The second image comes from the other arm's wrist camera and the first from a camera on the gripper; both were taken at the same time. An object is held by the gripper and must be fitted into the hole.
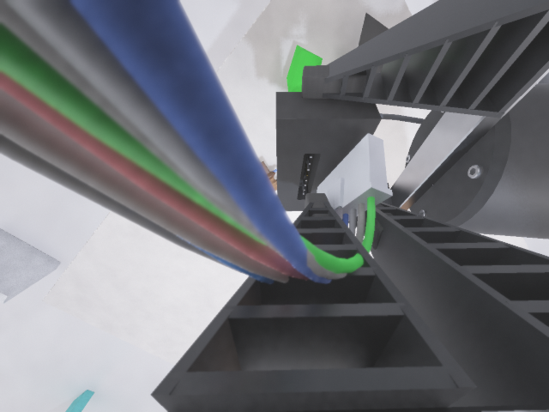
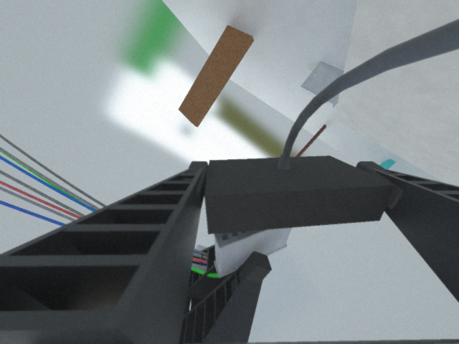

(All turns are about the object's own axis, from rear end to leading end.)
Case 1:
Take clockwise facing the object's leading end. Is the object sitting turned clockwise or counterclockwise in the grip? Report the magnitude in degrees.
Counterclockwise, 18°
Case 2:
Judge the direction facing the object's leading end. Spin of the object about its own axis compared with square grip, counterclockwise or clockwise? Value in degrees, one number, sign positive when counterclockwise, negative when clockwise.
+18
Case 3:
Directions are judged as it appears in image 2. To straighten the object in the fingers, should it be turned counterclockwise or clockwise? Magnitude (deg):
Clockwise, 18°
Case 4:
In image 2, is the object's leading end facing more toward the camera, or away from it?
Toward
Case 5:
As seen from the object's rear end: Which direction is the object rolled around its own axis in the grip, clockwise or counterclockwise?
Clockwise
